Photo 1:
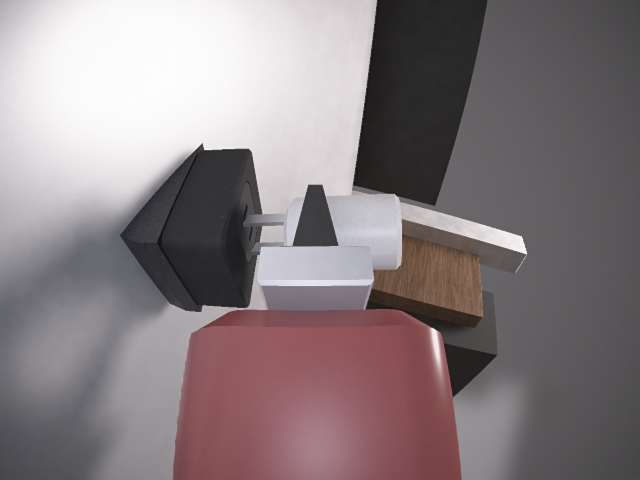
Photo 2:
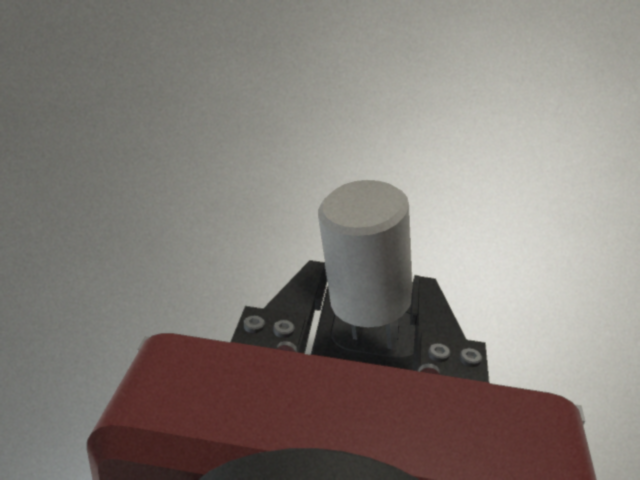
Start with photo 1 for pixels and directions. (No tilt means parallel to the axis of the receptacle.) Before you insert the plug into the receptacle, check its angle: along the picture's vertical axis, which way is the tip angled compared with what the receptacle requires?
Down
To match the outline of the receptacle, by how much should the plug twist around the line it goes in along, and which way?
Anticlockwise, 18°.
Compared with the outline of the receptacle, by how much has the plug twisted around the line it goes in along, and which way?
Clockwise, 18°.
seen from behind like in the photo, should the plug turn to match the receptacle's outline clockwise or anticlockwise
anticlockwise
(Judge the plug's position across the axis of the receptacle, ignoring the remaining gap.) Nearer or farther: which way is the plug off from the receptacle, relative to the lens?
Nearer
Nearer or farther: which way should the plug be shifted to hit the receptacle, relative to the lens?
Farther
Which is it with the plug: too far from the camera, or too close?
Too close to the camera, 4.0 mm.
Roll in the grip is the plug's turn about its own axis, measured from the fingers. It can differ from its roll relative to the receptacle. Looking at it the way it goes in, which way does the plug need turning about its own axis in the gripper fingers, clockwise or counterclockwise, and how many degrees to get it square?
17° counterclockwise
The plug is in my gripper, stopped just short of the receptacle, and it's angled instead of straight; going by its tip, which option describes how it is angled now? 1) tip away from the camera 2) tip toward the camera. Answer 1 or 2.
1
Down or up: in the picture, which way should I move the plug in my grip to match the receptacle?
up
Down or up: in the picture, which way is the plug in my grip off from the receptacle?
down
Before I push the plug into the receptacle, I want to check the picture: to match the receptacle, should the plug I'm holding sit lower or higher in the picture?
higher
